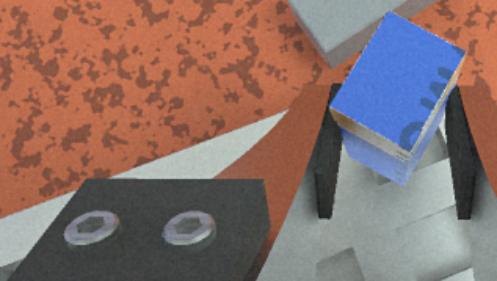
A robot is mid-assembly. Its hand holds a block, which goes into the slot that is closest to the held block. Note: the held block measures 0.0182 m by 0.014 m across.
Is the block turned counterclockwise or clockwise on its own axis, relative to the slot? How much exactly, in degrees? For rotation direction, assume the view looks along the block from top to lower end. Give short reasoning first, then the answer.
Across its lower end, its midline runs from (369, 121) to (424, 151)
Matched to the slot, that would run from (384, 108) to (408, 165)
So it's rolled about 38° counterclockwise
=> 38° counterclockwise
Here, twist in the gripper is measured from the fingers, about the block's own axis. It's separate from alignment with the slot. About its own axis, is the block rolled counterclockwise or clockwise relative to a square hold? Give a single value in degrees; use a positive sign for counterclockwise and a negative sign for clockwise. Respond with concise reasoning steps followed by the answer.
Across its lower end, its midline runs from (369, 121) to (424, 151)
Square in the fingers, that would run from (364, 136) to (428, 136)
So it's rolled about 29° clockwise
=> -29
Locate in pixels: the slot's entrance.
(403, 143)
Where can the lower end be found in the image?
(396, 136)
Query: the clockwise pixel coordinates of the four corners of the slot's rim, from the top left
(356, 129), (428, 101), (452, 156), (378, 185)
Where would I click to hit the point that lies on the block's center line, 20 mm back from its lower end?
(397, 112)
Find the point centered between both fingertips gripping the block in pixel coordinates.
(394, 104)
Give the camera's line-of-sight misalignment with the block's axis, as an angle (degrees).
13
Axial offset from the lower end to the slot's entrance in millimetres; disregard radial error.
Unclear when looking along the axis: probably 7 to 21 mm. A look from the side would help.
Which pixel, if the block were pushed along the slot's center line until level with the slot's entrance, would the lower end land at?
(396, 146)
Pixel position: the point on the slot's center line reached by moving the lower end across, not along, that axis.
(404, 133)
